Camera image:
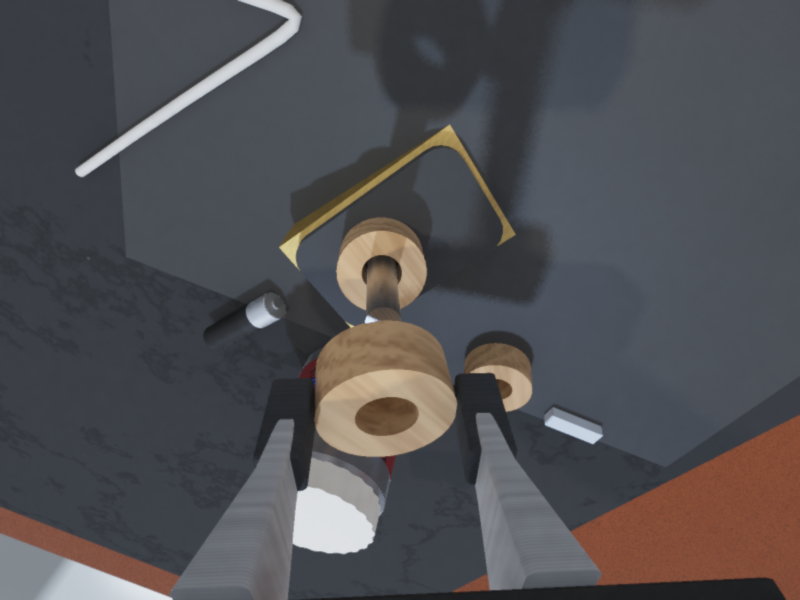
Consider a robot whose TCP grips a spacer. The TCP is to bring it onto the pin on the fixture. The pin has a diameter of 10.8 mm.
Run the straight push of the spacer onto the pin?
No. Tilt the spacer's rear end 4° left and 12° to the near side, pivoting on its leading end. Then push it straight on.
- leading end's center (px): (381, 367)
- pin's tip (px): (383, 322)
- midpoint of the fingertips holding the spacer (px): (385, 392)
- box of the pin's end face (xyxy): [365, 307, 401, 338]
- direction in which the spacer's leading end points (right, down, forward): [-0.12, -0.64, 0.76]
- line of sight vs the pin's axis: 31°
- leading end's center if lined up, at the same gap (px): (384, 366)
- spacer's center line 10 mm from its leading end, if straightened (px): (381, 392)
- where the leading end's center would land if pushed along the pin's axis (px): (380, 323)
